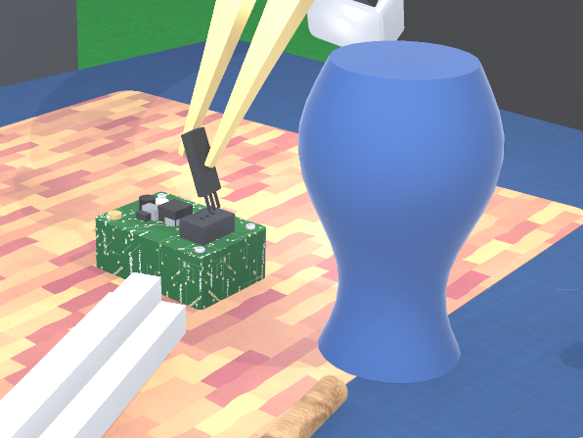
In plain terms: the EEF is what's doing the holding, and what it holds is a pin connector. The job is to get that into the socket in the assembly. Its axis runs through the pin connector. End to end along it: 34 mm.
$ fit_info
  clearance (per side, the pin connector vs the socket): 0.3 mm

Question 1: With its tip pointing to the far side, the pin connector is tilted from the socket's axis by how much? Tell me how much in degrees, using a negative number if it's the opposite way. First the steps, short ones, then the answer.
If it were straight, the pin connector would be seen about 68° from end-on
It's seen about 80° from end-on
Its tail end leans 80 - 68 = 12° to the far side, so its tip points to the near side
Final answer: -12
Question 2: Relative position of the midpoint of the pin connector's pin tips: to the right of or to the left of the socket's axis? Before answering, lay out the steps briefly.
Tip at (214, 210), socket at (207, 215)
Gap along the axis ≈ 3.6 mm
Pushed straight in, it lands at (214, 218)
Its miss has a component of 7.4 px right
Scale that way ≈ 2.41 px/mm
Offset = 7.4 / 2.41 = 3.1 mm
Final answer: Right
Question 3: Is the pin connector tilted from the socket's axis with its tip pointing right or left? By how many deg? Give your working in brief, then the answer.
Tip at (214, 210)
30 mm back along its center line: (195, 140)
If it were straight, that would be at (215, 141)
The difference has a component of 20.1 px left
At about 2.44 px/mm, that's 20.1 / 2.44 = 8.2 mm
Its tail end leans asin(8.2 / 30) = 16° that way, so its tip points right
Final answer: 16° right
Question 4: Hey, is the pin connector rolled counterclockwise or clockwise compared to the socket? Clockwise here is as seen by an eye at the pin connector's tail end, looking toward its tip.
Counterclockwise
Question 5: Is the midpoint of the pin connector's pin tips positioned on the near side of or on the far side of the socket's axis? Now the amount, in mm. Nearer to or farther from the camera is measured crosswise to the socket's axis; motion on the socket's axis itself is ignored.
2.7 mm to the near side
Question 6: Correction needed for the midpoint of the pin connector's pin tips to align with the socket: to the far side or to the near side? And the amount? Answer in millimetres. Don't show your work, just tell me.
2.7 mm to the far side
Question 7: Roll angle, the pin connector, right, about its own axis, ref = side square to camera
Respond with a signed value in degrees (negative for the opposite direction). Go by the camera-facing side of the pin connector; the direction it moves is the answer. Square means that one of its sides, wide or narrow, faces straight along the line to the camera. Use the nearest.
-35
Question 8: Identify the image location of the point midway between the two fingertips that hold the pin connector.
(195, 161)
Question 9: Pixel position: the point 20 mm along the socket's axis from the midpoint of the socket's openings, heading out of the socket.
(207, 170)
